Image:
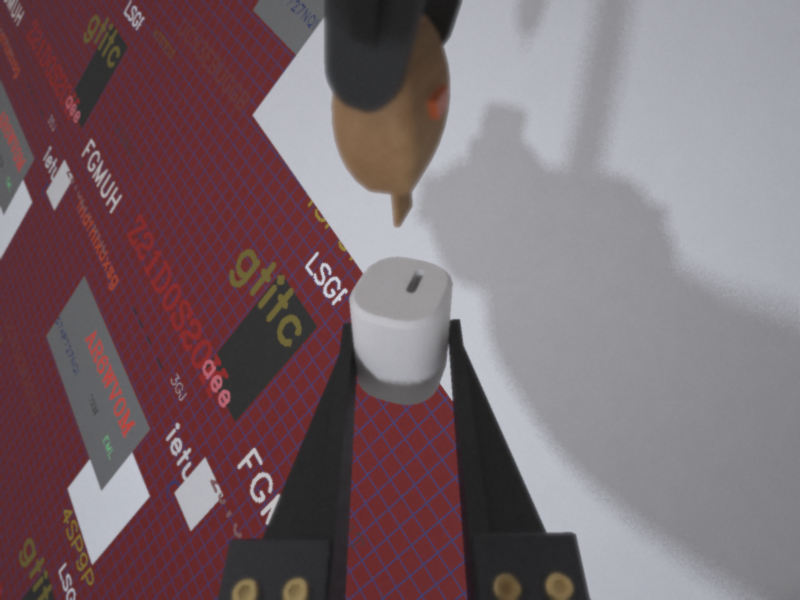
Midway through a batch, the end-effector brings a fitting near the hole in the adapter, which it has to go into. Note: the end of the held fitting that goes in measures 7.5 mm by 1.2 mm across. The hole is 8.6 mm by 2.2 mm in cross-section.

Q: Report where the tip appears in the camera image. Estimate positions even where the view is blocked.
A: (403, 215)
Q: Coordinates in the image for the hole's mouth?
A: (415, 280)
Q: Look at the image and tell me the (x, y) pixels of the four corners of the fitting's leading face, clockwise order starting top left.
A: (407, 204), (413, 205), (399, 228), (392, 227)
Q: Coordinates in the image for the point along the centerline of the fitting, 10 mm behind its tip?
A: (399, 162)
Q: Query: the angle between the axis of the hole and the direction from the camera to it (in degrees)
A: 50
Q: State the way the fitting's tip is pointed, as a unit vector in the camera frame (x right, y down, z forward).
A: [0.07, 0.74, 0.67]
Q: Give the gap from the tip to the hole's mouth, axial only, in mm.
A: 26.2
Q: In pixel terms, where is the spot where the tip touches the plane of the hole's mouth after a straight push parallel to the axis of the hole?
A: (404, 325)
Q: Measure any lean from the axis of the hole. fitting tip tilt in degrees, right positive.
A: 3
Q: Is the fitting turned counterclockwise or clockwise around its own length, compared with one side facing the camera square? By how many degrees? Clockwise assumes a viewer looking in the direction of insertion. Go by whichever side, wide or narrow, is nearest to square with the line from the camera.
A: 21° clockwise
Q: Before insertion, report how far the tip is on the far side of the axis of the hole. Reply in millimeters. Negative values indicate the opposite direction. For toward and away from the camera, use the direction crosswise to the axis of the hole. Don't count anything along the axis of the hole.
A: -14.2
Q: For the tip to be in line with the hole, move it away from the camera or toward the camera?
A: away
